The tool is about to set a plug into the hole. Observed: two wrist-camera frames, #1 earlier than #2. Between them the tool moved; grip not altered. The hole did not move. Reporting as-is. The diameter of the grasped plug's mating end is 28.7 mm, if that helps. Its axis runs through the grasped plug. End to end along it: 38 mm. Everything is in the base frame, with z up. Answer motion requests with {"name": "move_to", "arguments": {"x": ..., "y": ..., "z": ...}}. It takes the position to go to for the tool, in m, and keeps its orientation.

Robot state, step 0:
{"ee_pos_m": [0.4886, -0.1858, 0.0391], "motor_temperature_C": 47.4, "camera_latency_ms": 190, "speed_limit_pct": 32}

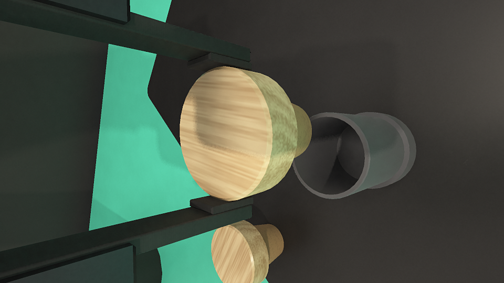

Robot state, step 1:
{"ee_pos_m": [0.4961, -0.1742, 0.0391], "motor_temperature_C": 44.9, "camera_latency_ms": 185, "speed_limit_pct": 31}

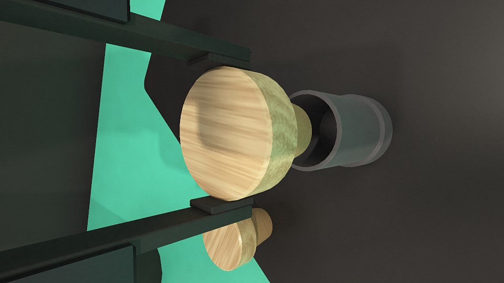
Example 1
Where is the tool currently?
[0.4961, -0.1742, 0.0391]
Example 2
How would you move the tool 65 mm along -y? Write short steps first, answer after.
Now at [0.4961, -0.1742, 0.0391]
Move by [0.0000, -0.0650, 0.0000]
x: 0.4961 + 0.0000 = 0.4961
y: -0.1742 - 0.0650 = -0.2392
z: 0.0391 + 0.0000 = 0.0391
Answer: {"name": "move_to", "arguments": {"x": 0.4961, "y": -0.2392, "z": 0.0391}}
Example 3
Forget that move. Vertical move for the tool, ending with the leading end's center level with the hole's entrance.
{"name": "move_to", "arguments": {"x": 0.4961, "y": -0.1742, "z": 0.0354}}
